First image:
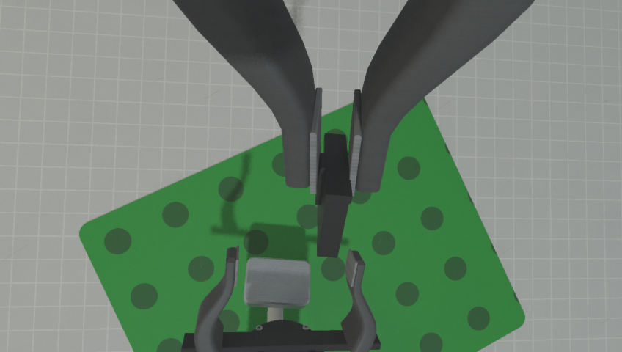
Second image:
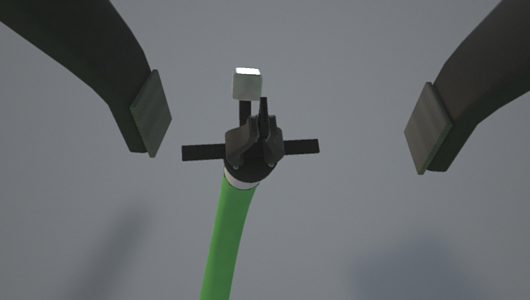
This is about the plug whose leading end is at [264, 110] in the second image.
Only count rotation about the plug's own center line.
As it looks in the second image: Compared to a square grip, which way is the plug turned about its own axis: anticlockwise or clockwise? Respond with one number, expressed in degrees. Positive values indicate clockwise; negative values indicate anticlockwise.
+3.9
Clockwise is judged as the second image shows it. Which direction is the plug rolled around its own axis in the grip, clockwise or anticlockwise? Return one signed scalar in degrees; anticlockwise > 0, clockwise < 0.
-3.9
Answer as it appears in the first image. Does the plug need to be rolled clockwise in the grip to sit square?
Yes
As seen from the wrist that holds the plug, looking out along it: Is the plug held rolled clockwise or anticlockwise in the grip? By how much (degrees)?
Anticlockwise, 3.9 degrees
